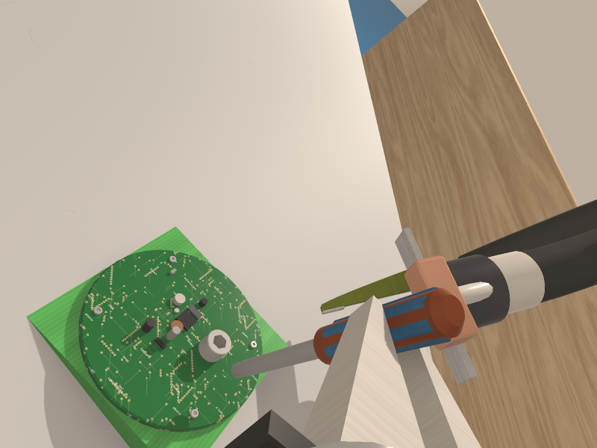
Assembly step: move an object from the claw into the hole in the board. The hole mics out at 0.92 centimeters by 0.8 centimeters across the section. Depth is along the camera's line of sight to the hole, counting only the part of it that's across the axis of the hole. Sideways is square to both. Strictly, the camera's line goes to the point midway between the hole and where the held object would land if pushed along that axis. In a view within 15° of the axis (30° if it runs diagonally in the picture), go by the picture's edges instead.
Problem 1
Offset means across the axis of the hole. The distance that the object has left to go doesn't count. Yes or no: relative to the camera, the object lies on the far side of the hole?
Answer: No
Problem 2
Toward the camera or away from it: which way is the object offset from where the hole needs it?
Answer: Toward
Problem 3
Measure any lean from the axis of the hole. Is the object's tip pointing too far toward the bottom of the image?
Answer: No
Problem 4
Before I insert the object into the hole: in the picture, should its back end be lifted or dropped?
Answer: Lifted
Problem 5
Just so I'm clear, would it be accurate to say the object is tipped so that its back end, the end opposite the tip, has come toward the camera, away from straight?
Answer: Yes
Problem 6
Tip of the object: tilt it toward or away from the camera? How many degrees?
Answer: Toward, 11.3°
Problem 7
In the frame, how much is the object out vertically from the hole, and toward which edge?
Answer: 19.0 mm, toward the bottom edge
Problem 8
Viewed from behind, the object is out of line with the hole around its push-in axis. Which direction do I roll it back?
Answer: Clockwise
